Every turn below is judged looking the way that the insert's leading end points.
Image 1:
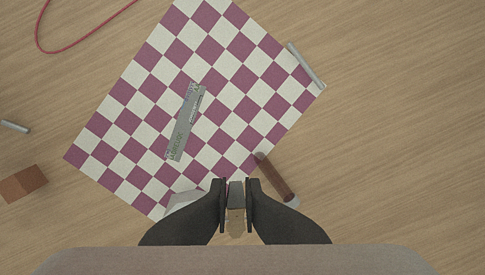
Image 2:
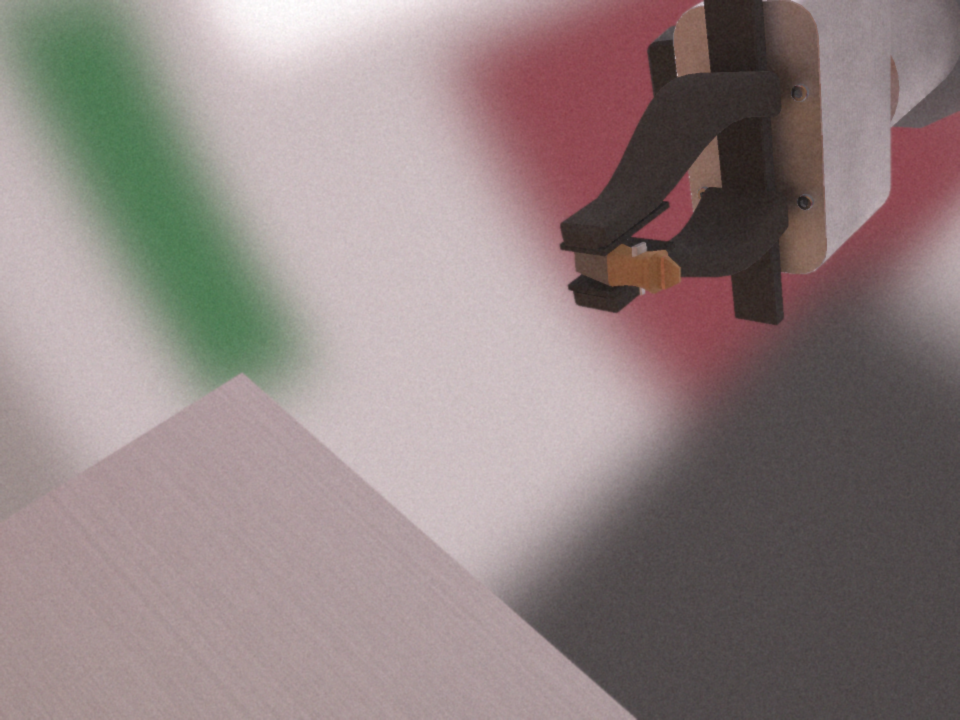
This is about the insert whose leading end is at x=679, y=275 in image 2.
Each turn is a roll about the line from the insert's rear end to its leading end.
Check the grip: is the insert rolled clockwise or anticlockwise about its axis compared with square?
anticlockwise

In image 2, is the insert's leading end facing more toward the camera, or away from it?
toward

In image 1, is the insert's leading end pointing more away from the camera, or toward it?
away

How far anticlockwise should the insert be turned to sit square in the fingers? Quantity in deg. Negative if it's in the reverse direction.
-10
